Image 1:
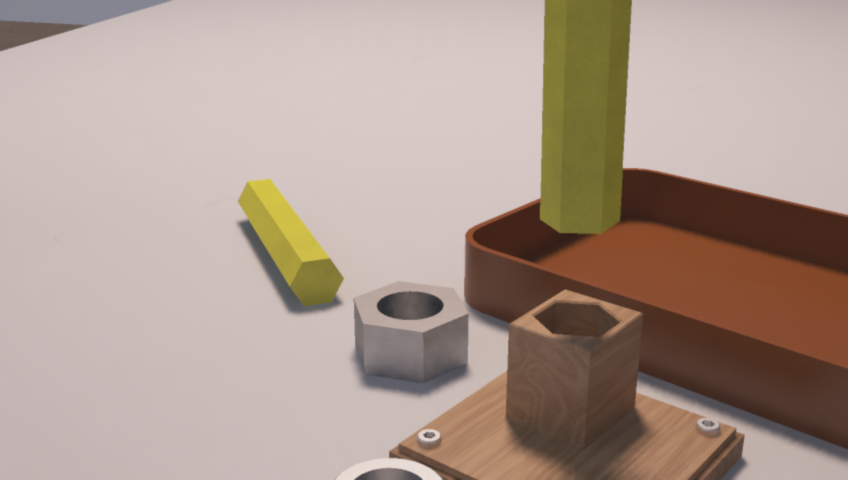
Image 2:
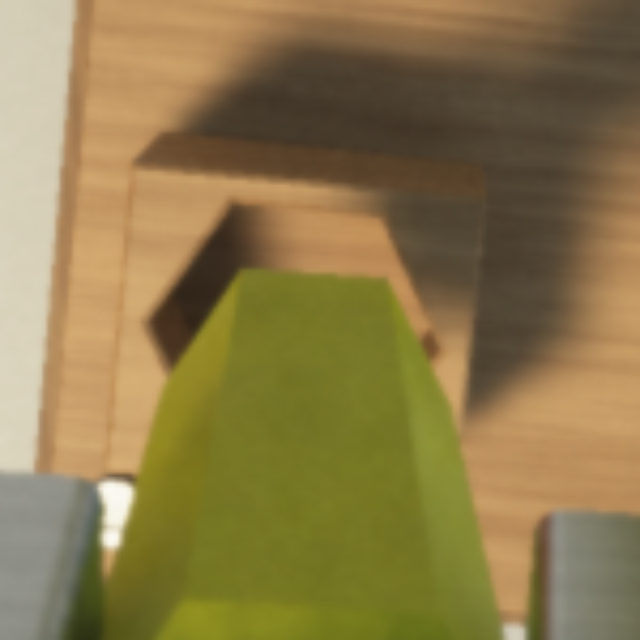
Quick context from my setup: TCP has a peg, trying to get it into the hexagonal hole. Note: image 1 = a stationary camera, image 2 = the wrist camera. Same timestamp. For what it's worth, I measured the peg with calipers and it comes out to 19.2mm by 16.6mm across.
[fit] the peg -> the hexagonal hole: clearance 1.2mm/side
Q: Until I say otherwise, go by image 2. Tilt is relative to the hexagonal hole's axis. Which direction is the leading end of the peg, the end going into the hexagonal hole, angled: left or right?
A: left
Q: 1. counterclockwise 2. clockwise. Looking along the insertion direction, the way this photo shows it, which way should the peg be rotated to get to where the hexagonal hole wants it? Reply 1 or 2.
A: 2
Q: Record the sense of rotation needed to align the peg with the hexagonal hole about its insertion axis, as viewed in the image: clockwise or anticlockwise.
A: clockwise
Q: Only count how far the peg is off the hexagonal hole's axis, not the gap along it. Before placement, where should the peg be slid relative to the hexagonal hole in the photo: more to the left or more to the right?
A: It should be slid more to the left.
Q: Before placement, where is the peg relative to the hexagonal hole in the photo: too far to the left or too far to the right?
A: It's too far to the right.
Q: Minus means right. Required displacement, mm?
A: 2 mm
